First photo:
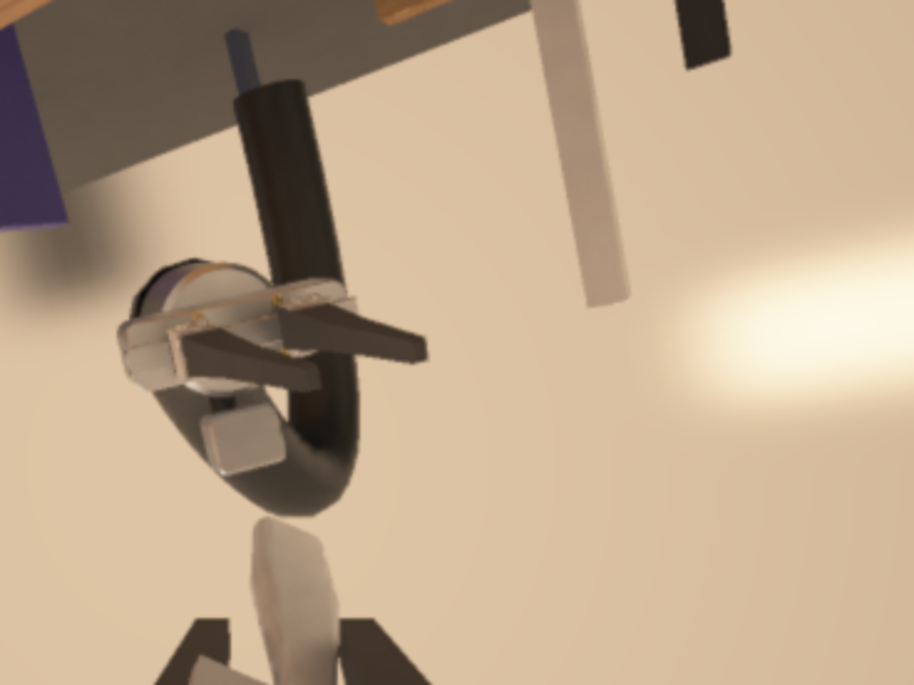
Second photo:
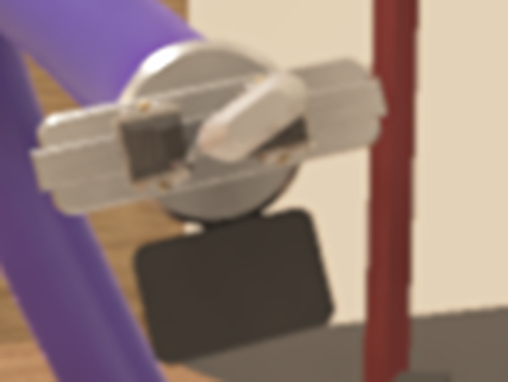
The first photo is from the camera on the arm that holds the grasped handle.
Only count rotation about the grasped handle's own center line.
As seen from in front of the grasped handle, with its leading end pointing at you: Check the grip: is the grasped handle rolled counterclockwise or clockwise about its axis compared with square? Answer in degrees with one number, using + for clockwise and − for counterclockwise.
-24.1
